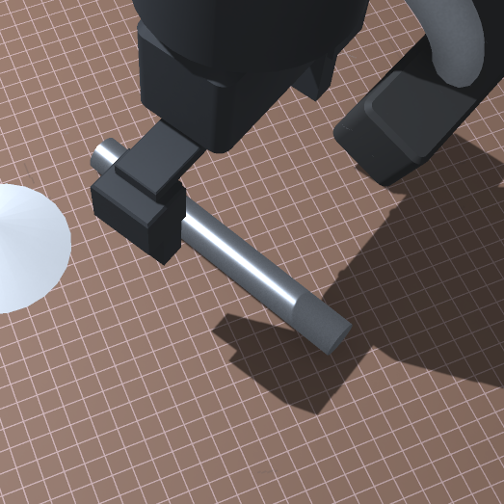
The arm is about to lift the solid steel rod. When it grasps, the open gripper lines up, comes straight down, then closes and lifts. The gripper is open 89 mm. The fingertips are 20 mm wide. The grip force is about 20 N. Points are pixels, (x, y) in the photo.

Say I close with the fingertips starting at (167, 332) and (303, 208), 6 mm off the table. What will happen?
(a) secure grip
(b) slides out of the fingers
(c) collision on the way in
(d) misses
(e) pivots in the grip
a
